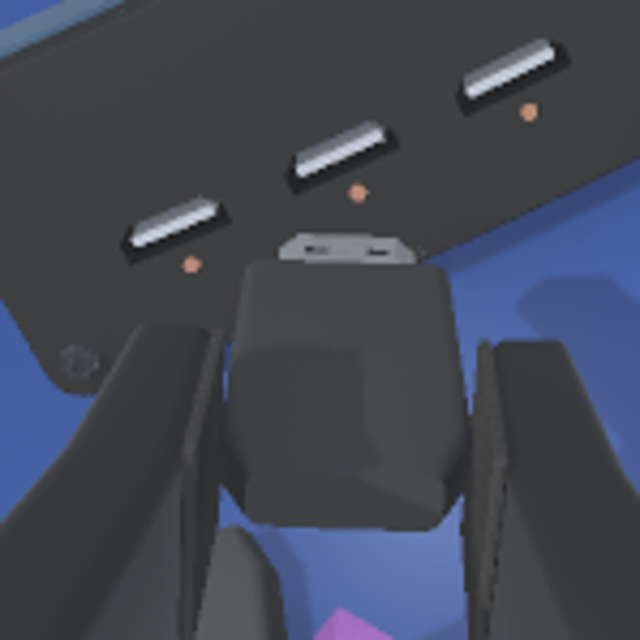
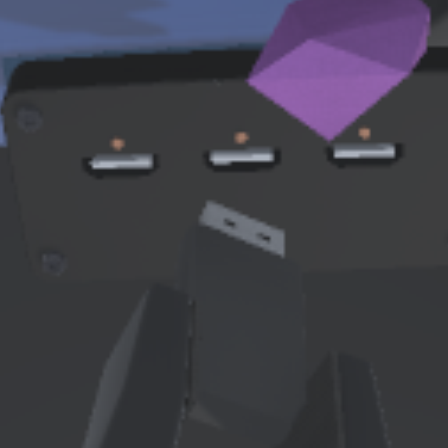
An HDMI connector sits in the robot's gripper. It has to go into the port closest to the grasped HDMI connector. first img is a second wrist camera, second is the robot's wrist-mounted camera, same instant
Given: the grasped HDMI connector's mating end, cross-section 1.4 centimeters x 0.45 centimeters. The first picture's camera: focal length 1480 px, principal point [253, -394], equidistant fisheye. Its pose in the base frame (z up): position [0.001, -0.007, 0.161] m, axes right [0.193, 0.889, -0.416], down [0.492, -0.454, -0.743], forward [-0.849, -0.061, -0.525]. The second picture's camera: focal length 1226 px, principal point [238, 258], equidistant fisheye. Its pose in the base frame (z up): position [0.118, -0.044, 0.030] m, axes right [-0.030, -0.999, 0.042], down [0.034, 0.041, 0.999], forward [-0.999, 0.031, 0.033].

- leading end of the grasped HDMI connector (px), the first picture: [346, 254]
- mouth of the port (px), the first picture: [339, 156]
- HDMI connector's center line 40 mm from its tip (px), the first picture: [345, 455]
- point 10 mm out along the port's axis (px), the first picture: [336, 185]
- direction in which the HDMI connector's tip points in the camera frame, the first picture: [0.06, 0.00, 1.00]
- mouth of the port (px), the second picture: [242, 160]
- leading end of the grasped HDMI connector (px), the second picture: [240, 226]
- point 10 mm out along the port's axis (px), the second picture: [242, 191]
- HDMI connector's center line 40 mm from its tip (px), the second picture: [238, 385]
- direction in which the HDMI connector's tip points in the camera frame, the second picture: [0.01, -0.58, 0.81]
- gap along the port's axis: 24 mm
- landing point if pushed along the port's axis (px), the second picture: [240, 147]
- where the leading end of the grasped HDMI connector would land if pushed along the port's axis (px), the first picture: [351, 175]
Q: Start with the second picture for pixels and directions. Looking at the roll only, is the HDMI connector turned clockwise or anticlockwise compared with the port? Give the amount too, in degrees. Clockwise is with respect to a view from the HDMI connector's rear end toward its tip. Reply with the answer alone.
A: clockwise, 29°
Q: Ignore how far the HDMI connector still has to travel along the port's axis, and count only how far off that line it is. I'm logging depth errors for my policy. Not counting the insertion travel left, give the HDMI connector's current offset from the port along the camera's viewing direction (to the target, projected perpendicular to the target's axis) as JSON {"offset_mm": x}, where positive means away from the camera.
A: {"offset_mm": -3}
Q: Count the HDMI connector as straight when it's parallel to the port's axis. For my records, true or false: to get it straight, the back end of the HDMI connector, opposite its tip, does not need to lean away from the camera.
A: False
